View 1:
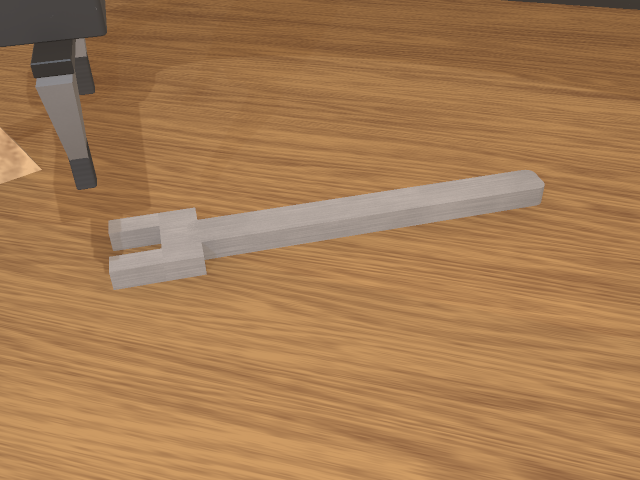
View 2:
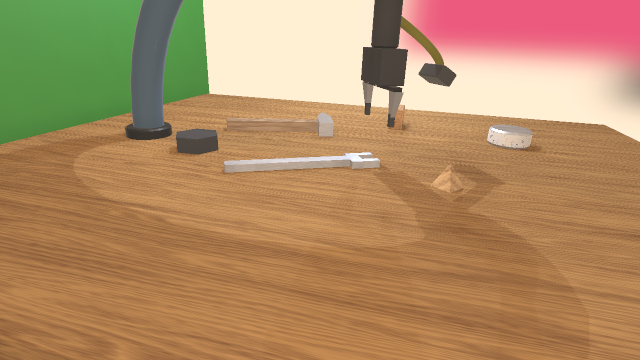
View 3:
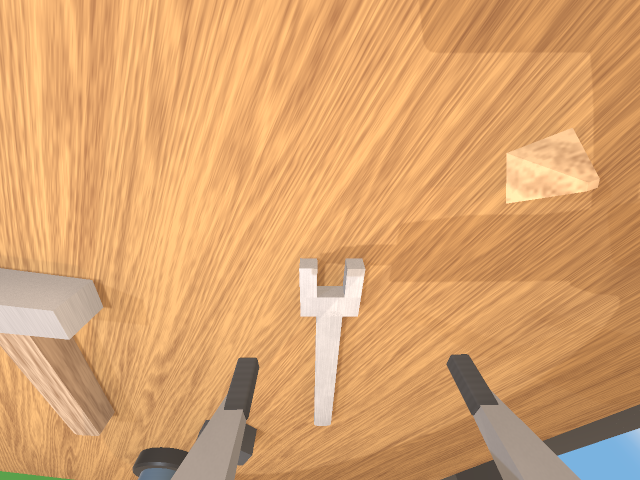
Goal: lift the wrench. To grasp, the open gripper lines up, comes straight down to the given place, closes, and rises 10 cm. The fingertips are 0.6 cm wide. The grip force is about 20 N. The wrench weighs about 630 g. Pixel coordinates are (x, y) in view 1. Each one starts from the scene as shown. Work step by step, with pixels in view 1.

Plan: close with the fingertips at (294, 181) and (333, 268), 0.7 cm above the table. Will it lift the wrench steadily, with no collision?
Way in: clear.
The fingers overlap it by 0.6 cm from their tips.
Width at the pads: 2.1 cm
Once gripped, the pads press on it head-on.
Weight: about 630 g
Center of mass: (316, 221), 0.3 cm horizontally from the middle of where it's gripped
The pads can hold that.
Answer: Yes

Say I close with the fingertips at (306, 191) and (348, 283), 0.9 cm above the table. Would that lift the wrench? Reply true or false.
Way in: clear.
The fingers overlap it by 0.4 cm from their tips.
Width at the pads: 2.1 cm
Once gripped, the pads press on it head-on.
Weight: about 630 g
Center of mass: (316, 221), 0.1 cm horizontally from the middle of where it's gripped
The pads can hold that.
Answer: true

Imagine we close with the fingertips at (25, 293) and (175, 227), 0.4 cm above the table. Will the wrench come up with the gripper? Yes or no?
Way in: a finger hits the wrench at (189, 214).
Answer: No

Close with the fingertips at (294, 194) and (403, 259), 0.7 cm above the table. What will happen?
Way in: clear.
The fingers overlap it by 0.6 cm from their tips.
Width at the pads: 2.8 cm
Once gripped, the pads press on it about 30° from head-on.
Weight: about 630 g
Center of mass: (316, 221), 1.1 cm horizontally from the middle of where it's gripped
That's more twist than the pads can resist.
Answer: It swings in the fingers, since they grip too far from its center of mass.
